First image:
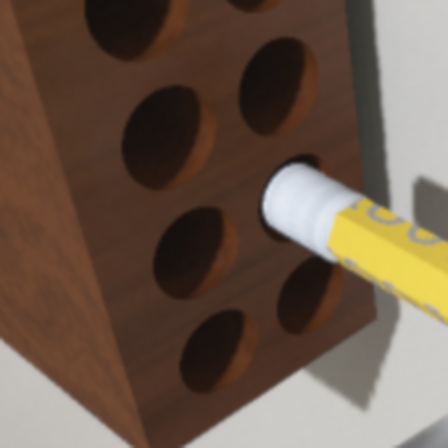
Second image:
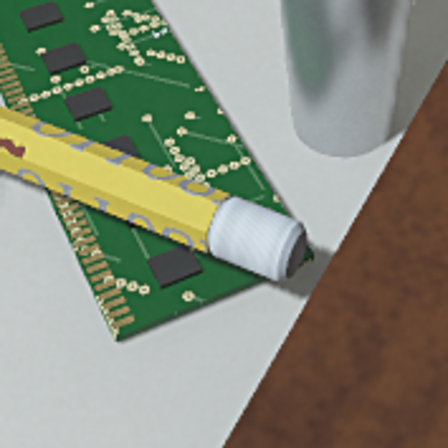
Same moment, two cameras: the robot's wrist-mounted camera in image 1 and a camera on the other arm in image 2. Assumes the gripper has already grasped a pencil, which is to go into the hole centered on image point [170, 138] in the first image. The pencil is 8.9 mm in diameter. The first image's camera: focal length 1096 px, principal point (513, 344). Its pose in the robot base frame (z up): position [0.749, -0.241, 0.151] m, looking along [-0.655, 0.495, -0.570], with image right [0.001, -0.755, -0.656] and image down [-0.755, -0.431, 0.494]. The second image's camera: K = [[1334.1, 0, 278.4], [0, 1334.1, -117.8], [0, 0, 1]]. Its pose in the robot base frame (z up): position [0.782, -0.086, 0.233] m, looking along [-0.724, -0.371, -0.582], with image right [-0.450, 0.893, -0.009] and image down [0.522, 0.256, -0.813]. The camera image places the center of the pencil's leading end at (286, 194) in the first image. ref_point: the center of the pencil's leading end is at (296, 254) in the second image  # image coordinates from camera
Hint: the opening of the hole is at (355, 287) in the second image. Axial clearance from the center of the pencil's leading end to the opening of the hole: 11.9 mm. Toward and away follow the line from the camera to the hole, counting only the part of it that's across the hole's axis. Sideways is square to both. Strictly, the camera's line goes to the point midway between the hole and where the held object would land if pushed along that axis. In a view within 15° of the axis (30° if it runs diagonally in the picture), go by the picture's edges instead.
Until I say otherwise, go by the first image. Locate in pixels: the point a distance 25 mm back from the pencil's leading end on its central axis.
(425, 271)
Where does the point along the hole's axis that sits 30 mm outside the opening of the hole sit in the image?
(329, 229)
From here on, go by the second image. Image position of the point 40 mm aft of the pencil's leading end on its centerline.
(62, 161)
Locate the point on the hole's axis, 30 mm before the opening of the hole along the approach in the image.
(159, 208)
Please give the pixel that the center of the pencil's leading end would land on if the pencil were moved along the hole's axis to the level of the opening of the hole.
(374, 285)
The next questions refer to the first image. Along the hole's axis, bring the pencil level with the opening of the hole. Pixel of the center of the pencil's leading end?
(228, 162)
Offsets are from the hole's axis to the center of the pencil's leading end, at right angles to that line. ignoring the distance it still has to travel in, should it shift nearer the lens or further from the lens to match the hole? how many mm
nearer the lens, 10 mm
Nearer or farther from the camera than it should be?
farther
